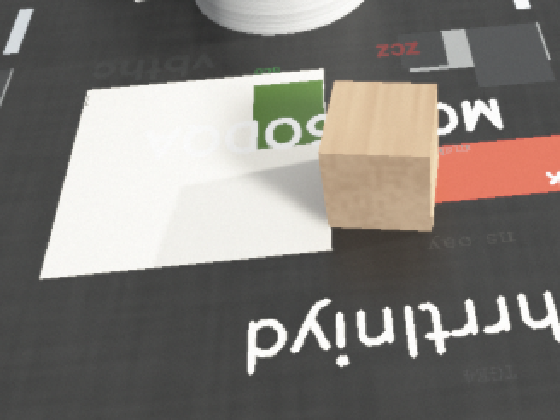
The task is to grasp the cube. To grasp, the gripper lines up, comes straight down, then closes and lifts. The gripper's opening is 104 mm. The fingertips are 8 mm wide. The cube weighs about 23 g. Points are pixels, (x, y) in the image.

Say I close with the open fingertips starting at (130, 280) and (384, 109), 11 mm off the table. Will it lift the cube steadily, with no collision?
No
